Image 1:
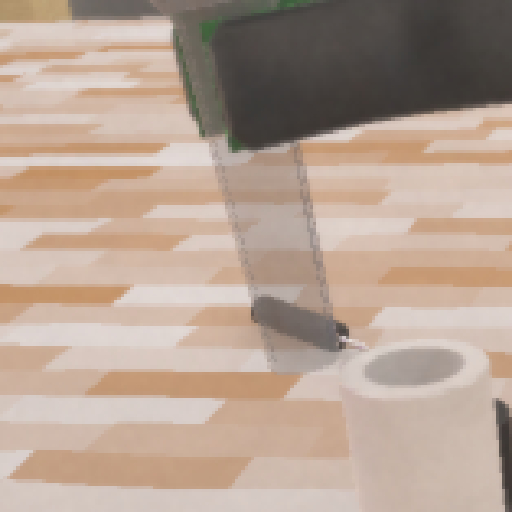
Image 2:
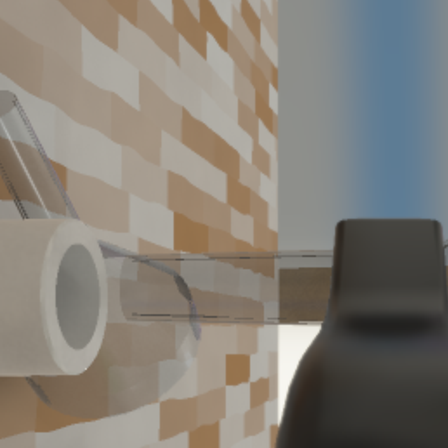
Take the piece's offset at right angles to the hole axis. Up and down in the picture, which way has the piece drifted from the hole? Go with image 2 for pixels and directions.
Up
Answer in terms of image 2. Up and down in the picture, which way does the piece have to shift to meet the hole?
Down
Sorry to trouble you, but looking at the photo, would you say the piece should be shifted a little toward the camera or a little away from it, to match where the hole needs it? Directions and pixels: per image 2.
toward
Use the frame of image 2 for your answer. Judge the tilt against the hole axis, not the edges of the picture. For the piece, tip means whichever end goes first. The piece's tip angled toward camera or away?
toward
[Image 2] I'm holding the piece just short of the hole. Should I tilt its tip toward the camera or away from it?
Away from the camera.
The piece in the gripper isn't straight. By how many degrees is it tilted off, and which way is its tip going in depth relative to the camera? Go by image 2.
4°, tip toward the camera
